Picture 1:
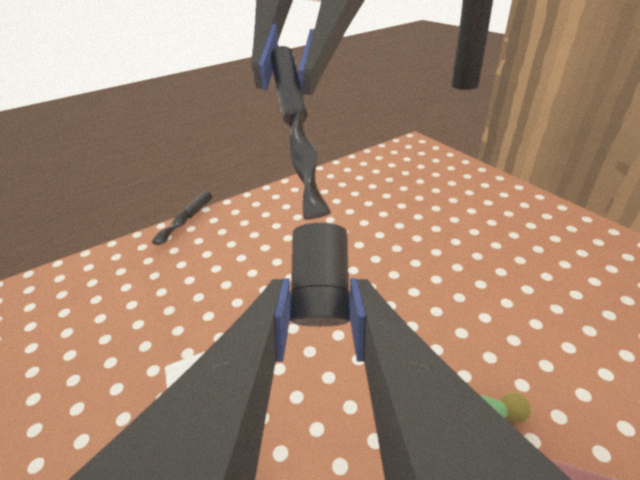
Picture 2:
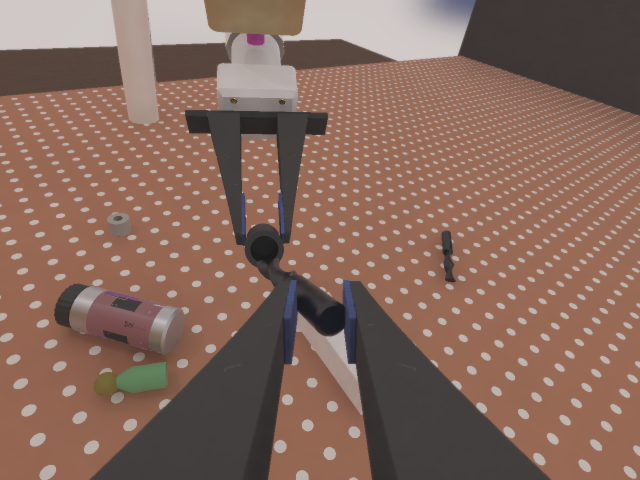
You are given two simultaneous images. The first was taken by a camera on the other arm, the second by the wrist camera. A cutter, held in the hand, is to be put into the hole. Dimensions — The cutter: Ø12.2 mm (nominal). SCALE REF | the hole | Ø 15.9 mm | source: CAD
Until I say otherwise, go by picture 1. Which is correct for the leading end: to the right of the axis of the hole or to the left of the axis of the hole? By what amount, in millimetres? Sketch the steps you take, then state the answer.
Leading end at (317, 215), hole at (320, 233)
Gap along the axis ≈ 10.5 mm
Pushed straight in, it lands at (317, 238)
Its miss has a component of 2.5 px to the left
Scale that way ≈ 2.43 px/mm
Offset = 2.5 / 2.43 = 1.0 mm
Answer: 1.0 mm left
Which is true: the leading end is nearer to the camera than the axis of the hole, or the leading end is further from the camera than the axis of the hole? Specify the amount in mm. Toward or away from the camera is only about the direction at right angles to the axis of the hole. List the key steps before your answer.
Leading end at (317, 215), hole at (320, 233)
Gap along the axis ≈ 10.5 mm
Pushed straight in, it lands at (317, 238)
Its miss has a component of 5.5 px further from the camera
Scale that way ≈ 0.89 px/mm
Offset = 5.5 / 0.89 = 6.2 mm
Answer: 6.2 mm further
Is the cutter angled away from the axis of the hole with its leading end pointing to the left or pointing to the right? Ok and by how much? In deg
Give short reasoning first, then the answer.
Leading end at (317, 215)
50 mm back along its center line: (296, 121)
If it were straight, that would be at (317, 119)
The difference has a component of 21.3 px to the left
At about 2.11 px/mm, that's 21.3 / 2.11 = 10.1 mm
Its tail end leans asin(10.1 / 50) = 12° that way, so its leading end points to the right
Answer: 12° right
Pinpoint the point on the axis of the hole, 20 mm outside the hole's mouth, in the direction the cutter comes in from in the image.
(320, 189)
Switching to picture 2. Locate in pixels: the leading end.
(267, 264)
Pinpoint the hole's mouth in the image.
(264, 249)
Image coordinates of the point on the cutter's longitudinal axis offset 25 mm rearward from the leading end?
(279, 274)
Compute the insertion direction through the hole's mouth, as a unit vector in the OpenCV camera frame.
[-0.16, -0.16, 0.97]
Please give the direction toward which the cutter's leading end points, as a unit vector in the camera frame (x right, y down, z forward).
[-0.36, -0.14, 0.92]
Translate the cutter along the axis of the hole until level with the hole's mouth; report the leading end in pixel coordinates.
(266, 260)
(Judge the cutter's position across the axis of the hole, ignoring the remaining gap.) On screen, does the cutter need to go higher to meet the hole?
Yes
